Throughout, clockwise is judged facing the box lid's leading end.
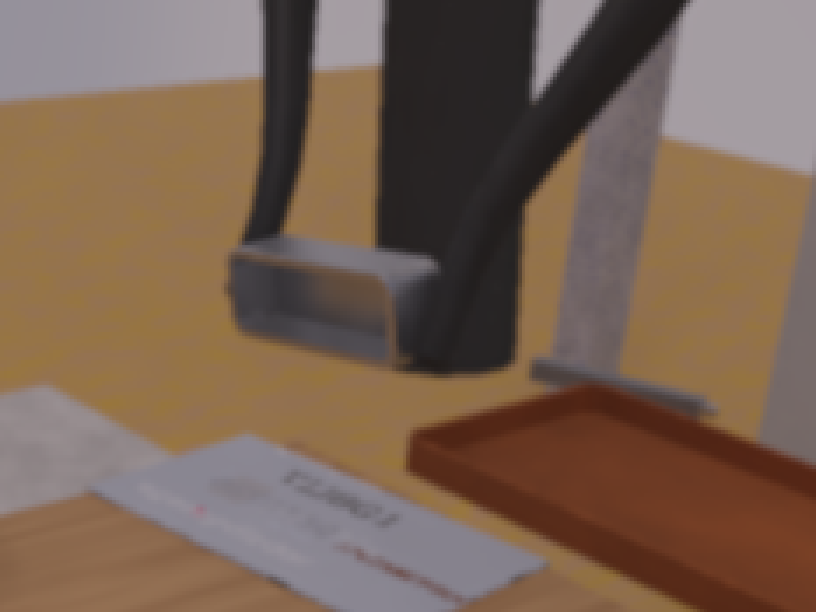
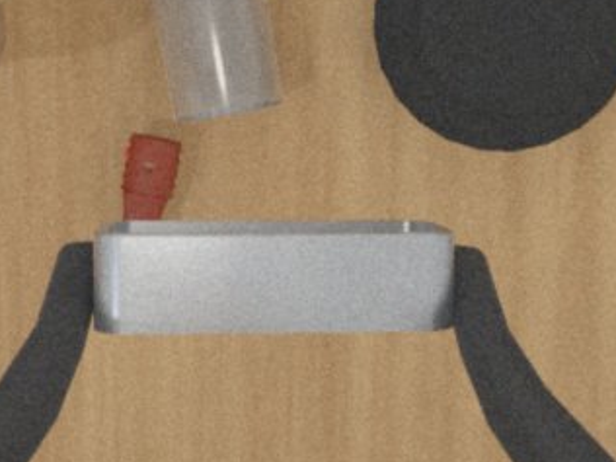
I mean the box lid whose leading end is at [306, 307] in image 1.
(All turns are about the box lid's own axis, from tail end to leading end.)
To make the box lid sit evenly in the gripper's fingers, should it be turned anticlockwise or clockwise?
clockwise
